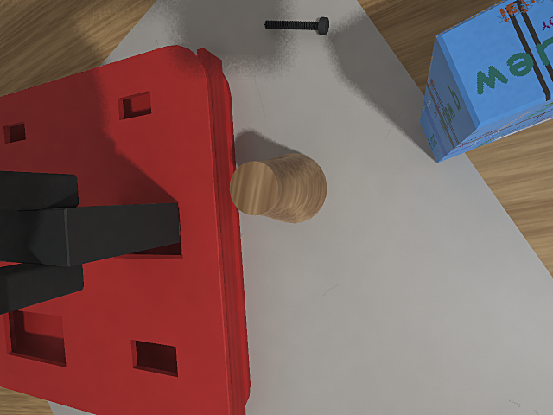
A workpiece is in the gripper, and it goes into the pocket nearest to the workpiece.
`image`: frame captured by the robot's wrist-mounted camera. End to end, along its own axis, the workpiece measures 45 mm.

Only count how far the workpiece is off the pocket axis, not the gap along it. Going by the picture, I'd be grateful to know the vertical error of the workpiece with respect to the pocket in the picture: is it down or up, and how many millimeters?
Up, 4.3 mm
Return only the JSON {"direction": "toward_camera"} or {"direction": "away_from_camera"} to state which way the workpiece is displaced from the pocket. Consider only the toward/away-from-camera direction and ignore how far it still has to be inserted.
{"direction": "toward_camera"}
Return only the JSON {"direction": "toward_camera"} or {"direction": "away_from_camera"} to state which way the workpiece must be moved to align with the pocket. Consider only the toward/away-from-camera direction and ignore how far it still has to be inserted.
{"direction": "away_from_camera"}
